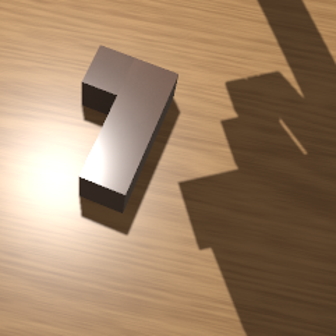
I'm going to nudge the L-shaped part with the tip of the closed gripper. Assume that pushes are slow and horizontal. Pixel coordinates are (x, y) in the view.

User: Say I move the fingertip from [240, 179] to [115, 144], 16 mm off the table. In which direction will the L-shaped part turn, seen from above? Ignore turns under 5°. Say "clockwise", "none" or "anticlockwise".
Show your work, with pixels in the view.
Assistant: In the view, it goes mostly left.
The center of mass is at [124, 123].
The push's line passes below the center of mass.
Pushing left, below the center of mass, turns it clockwise.
Answer: clockwise
